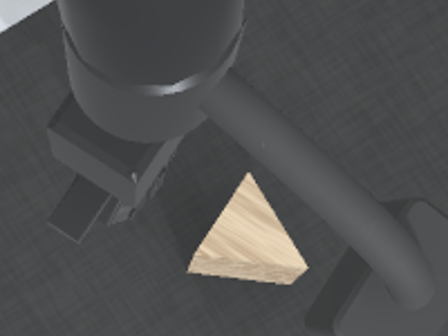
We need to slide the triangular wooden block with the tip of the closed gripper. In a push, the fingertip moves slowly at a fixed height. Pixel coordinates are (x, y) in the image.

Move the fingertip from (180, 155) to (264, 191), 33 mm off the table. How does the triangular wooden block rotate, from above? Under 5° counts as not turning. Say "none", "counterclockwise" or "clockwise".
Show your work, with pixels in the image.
In the image, it goes mostly right.
The center of mass is at (243, 241). Projected to the push's height, it's at (247, 236).
The push's line passes above the center of mass.
Pushing right, above the center of mass, turns it clockwise.
Answer: clockwise
